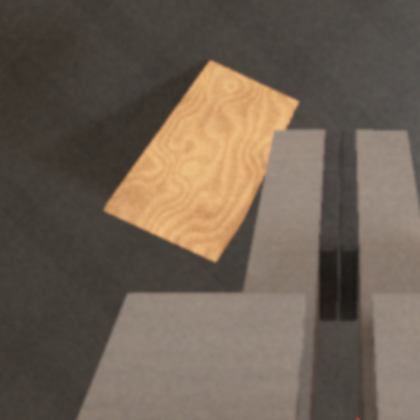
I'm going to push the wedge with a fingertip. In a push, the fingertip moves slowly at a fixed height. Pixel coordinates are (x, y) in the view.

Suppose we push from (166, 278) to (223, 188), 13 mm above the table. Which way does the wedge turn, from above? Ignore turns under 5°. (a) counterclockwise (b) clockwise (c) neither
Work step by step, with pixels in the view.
In the view, it goes mostly up.
The center of mass is at (209, 165).
The push's line passes right of the center of mass.
Pushing up, right of the center of mass, turns it counterclockwise.
Answer: a
